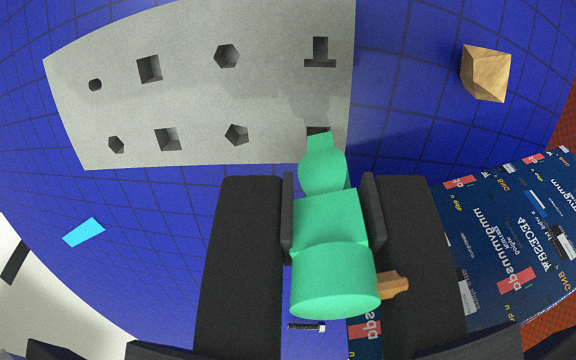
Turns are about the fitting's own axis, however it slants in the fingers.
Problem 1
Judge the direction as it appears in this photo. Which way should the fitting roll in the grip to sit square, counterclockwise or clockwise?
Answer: clockwise
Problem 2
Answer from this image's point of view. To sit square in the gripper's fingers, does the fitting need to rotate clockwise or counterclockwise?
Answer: clockwise
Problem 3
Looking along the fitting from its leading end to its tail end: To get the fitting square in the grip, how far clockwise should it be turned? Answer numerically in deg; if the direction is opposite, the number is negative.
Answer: -15
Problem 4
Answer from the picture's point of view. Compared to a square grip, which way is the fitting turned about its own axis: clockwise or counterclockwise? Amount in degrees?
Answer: counterclockwise, 15°
